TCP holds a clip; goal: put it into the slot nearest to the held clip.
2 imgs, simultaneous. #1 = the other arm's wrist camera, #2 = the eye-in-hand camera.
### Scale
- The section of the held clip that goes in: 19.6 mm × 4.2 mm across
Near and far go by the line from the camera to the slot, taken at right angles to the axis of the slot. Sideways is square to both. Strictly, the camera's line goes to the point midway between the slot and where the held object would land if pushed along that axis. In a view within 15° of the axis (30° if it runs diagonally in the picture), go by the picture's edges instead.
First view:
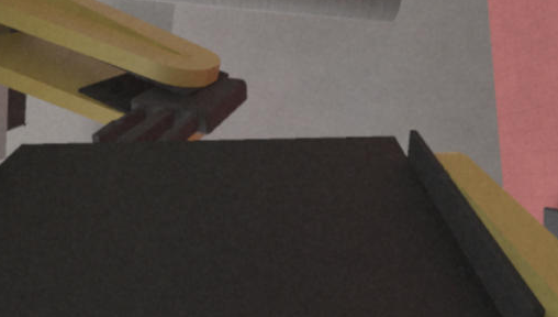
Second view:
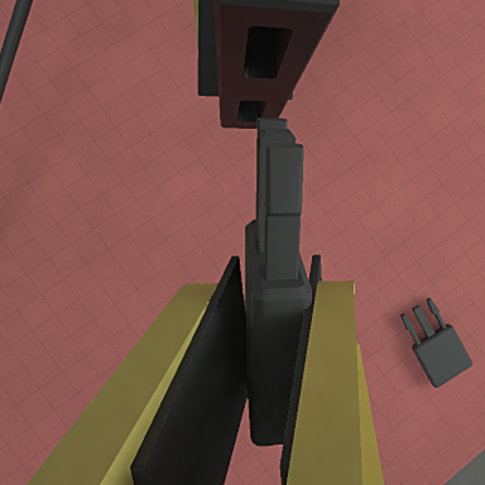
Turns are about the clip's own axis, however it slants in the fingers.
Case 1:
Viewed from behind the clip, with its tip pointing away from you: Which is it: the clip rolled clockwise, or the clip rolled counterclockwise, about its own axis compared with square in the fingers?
clockwise
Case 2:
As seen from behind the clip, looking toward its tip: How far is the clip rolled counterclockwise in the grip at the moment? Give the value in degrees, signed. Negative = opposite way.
-14
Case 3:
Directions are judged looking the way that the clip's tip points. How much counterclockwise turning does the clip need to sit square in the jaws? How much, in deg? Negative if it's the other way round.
14
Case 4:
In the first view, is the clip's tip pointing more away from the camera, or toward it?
toward
